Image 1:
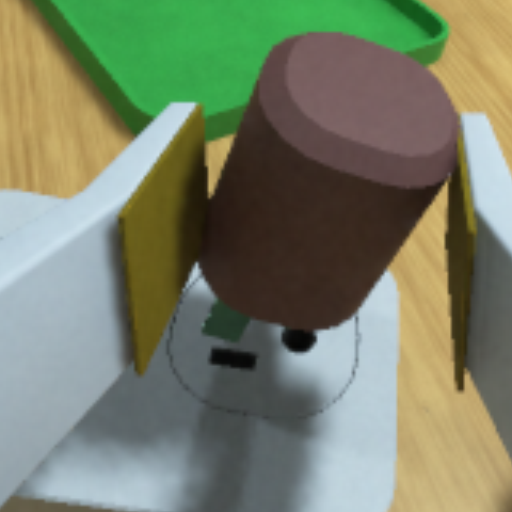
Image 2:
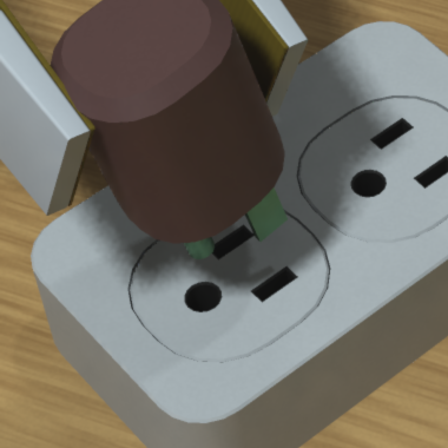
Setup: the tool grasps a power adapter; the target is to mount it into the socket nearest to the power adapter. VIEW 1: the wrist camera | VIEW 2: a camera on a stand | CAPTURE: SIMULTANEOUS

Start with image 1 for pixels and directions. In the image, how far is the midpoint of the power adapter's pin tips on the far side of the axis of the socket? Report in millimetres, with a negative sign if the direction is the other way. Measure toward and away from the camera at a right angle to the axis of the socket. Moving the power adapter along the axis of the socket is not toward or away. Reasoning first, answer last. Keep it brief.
Image 1: tip at x=256, y=309, socket at x=267, y=332
Image 2: tip at x=228, y=228, socket at x=229, y=278
Let g be the gap along the axis, d the offset away from image 1's camera, and s the offset to the right in image 1
s ≈ -2.8 mm
In image 1 it looks 3.2 mm out along the axis: 0.56 g + 0.83 d + 0.01 s = 3.2
In image 2 it looks 8.8 mm out along the axis: 0.6 g - 0.71 d - 0.37 s = 8.8
Solving: g = 9.8 mm, d = -2.7 mm
Answer: -2.7
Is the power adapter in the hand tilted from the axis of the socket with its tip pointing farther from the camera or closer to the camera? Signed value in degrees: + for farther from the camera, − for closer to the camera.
3
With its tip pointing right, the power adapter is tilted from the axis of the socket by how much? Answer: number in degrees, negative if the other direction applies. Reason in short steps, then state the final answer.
Tip at x=256, y=309
50 mm back along its center line: x=359, y=113
If it were straight, that would be at x=304, y=86
The difference has a component of 59.2 px right
At about 7.42 px/mm, that's 59.2 / 7.42 = 8.0 mm
Its rear end leans asin(8.0 / 50) = 9° that way, so its tip points left
Answer: -9
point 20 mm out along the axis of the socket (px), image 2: x=217, y=209
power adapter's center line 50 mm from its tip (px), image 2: x=144, y=54
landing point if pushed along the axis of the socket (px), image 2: x=233, y=260
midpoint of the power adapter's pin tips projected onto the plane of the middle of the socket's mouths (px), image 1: x=249, y=342
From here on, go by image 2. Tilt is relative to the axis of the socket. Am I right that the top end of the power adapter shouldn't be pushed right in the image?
No
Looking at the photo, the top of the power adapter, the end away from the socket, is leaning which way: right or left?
left
